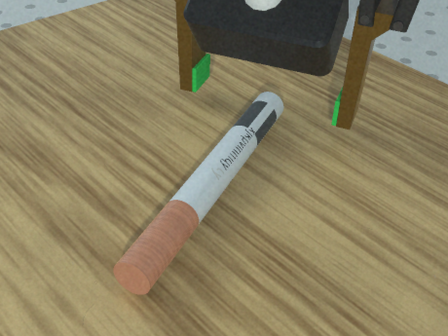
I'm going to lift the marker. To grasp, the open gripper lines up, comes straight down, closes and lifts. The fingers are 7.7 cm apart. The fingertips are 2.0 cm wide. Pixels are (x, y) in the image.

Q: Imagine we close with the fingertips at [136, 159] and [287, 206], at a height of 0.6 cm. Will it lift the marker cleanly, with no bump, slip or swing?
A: Yes.
